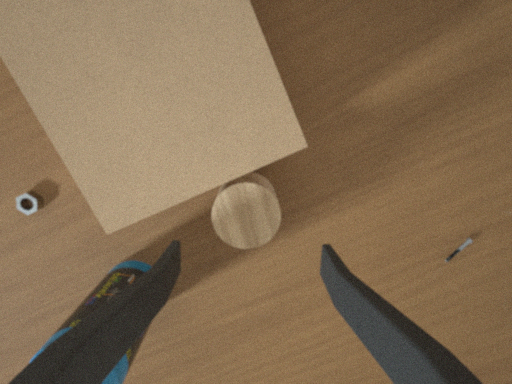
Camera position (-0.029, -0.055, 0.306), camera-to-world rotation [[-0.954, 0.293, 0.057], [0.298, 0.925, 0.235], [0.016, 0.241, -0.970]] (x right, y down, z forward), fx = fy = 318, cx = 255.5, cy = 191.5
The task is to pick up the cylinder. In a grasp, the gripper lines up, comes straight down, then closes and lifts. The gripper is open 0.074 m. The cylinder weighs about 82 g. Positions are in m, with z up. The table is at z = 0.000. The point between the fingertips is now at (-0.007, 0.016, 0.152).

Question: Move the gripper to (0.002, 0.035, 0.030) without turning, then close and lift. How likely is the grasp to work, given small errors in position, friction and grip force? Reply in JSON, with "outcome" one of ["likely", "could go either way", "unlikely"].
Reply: {"outcome": "likely"}

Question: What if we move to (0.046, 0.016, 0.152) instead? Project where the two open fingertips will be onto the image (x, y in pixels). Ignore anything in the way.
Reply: (87, 284) and (226, 287)

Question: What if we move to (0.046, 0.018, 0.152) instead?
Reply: (89, 286) and (227, 289)

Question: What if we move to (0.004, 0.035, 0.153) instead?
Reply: (173, 292) and (310, 295)

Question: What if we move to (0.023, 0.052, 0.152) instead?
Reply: (152, 327) and (285, 329)

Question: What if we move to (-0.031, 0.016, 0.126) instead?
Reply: (227, 226) and (349, 229)

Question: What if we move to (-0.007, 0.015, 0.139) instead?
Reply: (185, 244) and (315, 247)

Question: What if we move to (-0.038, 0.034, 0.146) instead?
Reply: (246, 263) and (379, 266)

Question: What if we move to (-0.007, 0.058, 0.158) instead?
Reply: (205, 328) and (342, 330)
